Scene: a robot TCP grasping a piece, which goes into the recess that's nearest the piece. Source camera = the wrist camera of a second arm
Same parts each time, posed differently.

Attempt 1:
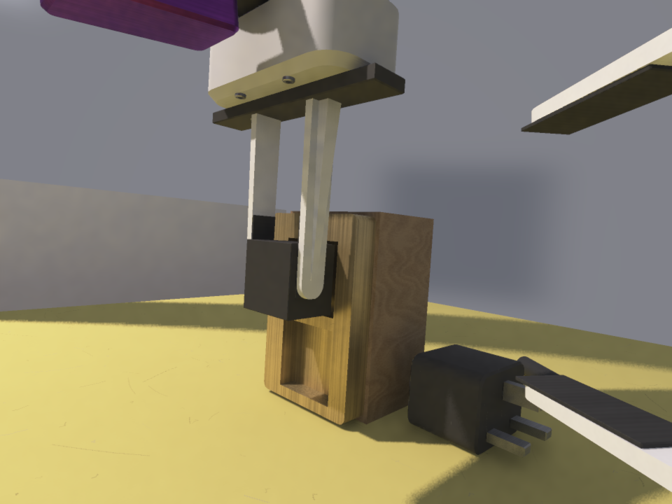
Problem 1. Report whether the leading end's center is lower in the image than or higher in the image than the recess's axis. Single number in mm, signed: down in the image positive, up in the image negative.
0

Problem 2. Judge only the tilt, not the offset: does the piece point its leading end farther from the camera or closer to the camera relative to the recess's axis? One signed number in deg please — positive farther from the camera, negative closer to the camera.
0

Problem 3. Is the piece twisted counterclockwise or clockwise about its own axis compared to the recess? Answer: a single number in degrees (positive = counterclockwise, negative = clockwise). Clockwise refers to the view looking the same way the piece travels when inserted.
0

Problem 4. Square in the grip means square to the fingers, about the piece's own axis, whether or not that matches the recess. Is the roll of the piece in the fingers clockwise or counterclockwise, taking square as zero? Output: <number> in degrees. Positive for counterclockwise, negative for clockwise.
0

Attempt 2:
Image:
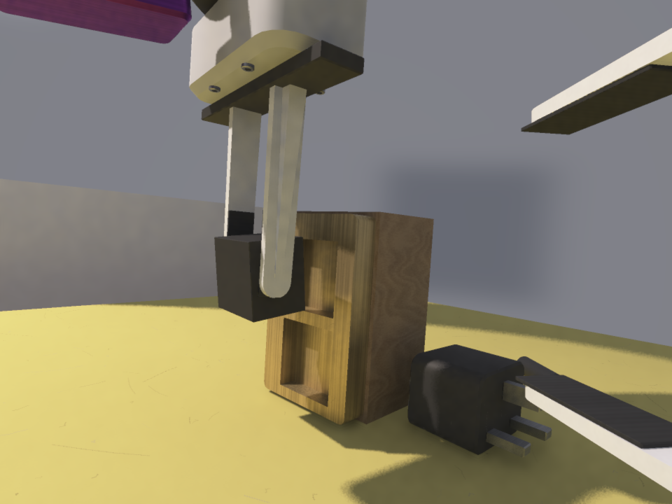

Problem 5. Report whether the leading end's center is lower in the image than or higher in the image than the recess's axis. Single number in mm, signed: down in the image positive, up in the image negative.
-3

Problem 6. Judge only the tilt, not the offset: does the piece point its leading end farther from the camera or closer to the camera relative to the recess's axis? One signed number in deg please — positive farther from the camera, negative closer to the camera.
-7

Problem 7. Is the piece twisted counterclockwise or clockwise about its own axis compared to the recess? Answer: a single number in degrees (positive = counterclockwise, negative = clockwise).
0

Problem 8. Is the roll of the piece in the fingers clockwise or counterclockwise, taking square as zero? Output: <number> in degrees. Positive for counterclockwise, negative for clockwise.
-1

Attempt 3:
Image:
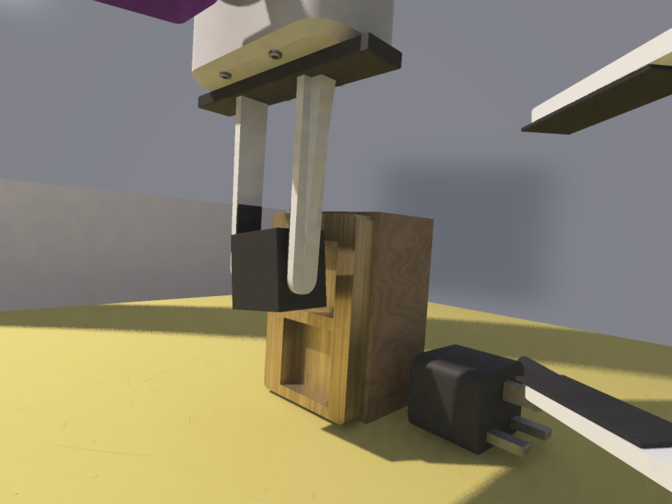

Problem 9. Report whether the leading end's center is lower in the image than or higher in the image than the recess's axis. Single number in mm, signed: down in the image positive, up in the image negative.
-3

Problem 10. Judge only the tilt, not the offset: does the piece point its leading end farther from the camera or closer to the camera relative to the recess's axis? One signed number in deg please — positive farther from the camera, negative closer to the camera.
0

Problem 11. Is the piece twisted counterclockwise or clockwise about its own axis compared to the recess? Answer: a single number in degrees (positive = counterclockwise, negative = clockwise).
8

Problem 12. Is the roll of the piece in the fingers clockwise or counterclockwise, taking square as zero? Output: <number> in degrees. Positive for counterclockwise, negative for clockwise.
8

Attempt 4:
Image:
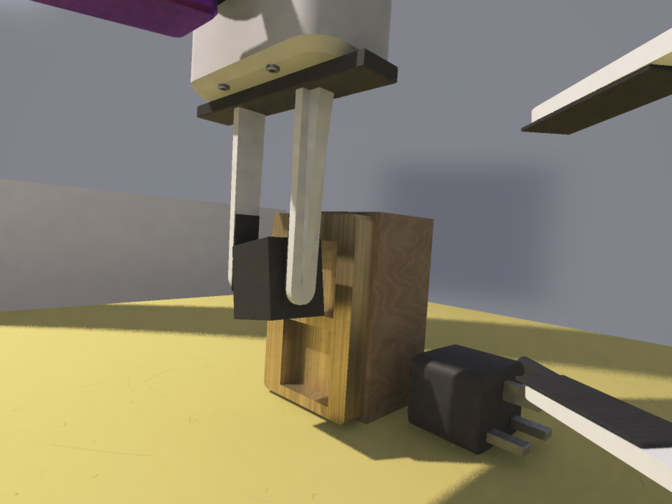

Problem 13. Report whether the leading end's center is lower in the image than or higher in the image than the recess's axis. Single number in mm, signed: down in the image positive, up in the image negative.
1

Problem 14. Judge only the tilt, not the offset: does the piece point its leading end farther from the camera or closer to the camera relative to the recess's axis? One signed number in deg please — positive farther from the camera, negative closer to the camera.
-7

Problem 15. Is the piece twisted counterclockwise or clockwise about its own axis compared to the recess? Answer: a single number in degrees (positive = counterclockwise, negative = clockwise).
10

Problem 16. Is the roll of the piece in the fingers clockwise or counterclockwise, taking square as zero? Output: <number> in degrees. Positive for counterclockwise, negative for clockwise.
10

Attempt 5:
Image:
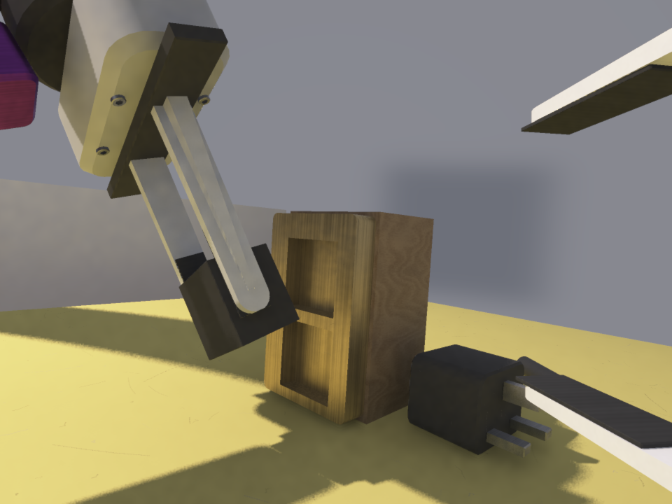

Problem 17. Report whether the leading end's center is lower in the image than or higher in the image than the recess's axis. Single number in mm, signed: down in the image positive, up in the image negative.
6

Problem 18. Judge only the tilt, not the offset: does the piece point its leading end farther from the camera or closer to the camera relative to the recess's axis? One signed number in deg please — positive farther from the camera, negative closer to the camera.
-4

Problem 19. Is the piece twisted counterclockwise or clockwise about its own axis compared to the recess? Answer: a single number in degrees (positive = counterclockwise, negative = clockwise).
26

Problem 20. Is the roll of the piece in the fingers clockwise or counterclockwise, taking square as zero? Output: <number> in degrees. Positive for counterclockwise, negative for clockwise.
0

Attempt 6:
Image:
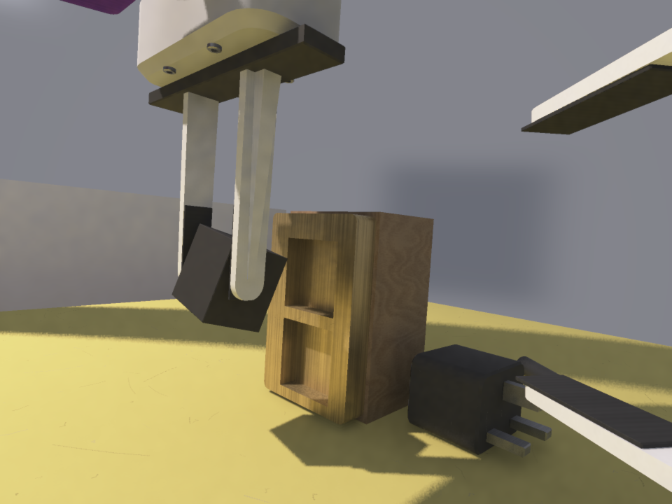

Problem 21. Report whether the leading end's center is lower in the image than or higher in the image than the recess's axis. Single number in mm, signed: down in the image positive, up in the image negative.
3

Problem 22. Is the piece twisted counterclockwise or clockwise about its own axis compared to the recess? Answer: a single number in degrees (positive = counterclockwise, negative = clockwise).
-10

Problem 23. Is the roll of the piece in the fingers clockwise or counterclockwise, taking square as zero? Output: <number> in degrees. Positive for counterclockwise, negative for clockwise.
-11
